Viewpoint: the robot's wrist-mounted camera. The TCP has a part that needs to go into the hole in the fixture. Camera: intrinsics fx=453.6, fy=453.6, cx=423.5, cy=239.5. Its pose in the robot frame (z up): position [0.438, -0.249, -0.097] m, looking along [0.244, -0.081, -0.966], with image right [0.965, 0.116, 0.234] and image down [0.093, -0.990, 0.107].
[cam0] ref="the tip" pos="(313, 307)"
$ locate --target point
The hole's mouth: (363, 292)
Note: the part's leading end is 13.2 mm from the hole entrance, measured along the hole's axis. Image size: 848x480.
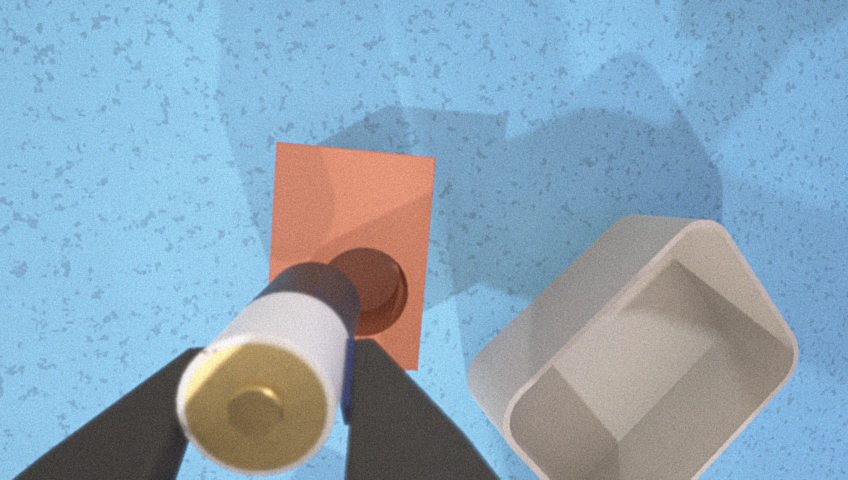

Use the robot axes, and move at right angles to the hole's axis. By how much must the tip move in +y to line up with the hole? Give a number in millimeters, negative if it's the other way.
2.4

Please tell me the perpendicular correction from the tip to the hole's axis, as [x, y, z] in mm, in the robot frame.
[13.6, 2.4, 1.2]

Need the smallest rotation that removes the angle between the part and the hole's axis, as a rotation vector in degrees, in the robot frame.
[-6, 5, 0]

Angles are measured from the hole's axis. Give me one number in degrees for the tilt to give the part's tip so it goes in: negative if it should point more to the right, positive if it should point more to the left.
+6°

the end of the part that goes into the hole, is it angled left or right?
right

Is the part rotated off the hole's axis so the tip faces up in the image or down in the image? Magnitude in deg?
Up, 5°

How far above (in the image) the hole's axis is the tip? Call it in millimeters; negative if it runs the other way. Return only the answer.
-0.7

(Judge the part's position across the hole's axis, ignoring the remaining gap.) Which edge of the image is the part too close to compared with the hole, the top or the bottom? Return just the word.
bottom

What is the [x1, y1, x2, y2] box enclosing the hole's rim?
[316, 247, 408, 336]

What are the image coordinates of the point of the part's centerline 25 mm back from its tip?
(291, 345)

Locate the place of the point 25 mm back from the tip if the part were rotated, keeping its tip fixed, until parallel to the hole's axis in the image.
(303, 335)

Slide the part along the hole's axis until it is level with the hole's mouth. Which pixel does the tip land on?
(317, 296)
